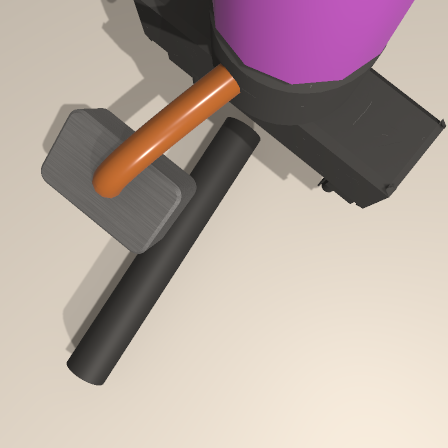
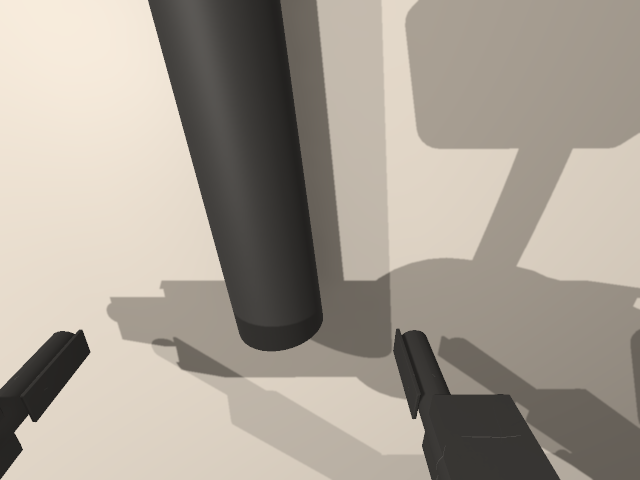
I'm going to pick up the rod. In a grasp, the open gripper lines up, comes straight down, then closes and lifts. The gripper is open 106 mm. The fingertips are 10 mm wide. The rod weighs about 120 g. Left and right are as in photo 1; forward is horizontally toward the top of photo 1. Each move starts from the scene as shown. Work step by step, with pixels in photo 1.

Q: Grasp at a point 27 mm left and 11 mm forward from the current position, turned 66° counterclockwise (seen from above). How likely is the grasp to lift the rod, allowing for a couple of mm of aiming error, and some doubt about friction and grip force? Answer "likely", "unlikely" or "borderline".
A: Open fingertips: (159, 150) and (291, 87)
Their height above the table: 18 mm
Way in: clear.
The fingers overlap it by 9 mm from their tips.
They only catch its edge, so the first finger pushes it aside.
Answer: unlikely

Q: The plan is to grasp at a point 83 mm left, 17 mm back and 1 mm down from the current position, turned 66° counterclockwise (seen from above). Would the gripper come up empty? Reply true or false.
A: Open fingertips: (79, 189) and (213, 124)
Their height above the table: 17 mm
Way in: a finger hits the rod at (227, 121).
Answer: true

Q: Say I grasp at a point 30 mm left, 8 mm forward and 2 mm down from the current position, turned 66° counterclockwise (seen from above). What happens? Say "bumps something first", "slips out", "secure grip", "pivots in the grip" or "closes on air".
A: Open fingertips: (156, 155) and (287, 92)
Their height above the table: 16 mm
Way in: clear.
The fingers overlap it by 12 mm from their tips.
They meet a corner or a slope.
That's too steep for friction to hold.
Answer: slips out

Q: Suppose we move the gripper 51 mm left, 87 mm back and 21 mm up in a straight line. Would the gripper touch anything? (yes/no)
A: Path of the gripper's tip: (263, 133) to (189, 254)
Height above the table: 18 mm to 38 mm
Nothing is in the way.
Answer: no

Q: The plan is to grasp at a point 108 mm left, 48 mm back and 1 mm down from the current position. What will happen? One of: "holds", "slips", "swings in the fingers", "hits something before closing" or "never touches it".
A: Open fingertips: (55, 153) and (168, 247)
Their height above the table: 17 mm
Way in: a finger hits the rod at (161, 252).
Answer: hits something before closing

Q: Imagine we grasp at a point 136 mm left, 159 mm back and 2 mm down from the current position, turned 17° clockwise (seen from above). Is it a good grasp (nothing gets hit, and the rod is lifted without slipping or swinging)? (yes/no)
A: Open fingertips: (27, 295) and (108, 427)
Their height above the table: 16 mm
Way in: clear.
The fingers overlap it by 13 mm from their tips.
They only catch its edge, so the first finger pushes it aside.
Answer: no

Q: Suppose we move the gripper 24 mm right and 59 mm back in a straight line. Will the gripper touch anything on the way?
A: Path of the gripper's tip: (263, 133) to (297, 215)
Height above the table: 18 mm to 18 mm
After 30 mm, a finger hits the rod at (226, 119).
Answer: Yes.
